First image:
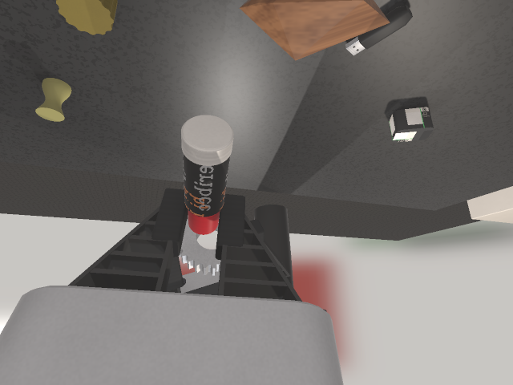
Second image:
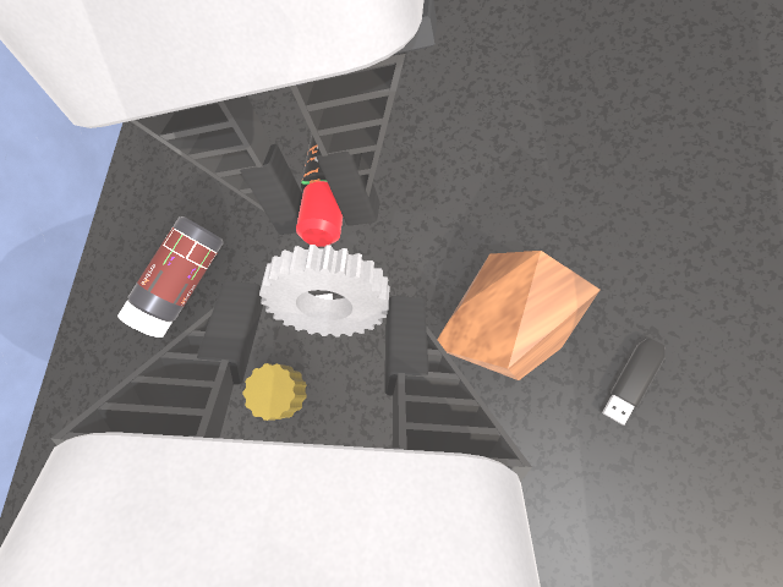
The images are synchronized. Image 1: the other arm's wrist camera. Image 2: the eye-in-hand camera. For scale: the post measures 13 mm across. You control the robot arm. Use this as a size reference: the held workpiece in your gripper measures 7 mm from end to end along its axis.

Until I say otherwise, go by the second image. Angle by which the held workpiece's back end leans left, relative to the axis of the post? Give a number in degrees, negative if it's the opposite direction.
0.4
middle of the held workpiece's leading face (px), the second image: (327, 284)
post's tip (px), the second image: (317, 237)
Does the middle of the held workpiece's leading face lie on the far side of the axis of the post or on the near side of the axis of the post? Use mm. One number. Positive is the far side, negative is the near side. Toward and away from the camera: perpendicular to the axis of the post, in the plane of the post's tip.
0.3
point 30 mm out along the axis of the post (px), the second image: (301, 331)
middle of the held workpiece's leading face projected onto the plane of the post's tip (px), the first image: (213, 219)
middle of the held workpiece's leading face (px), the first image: (212, 235)
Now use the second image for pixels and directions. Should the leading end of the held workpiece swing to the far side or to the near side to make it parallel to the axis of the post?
near side
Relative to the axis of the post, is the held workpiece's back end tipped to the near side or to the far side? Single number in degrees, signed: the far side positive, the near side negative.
-4.9
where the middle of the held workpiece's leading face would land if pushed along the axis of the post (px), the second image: (334, 241)
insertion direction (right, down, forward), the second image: [0.06, -0.87, 0.48]
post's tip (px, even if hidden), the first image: (203, 223)
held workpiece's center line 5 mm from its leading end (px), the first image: (212, 240)
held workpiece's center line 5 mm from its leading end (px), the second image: (325, 299)
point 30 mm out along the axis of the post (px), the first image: (201, 253)
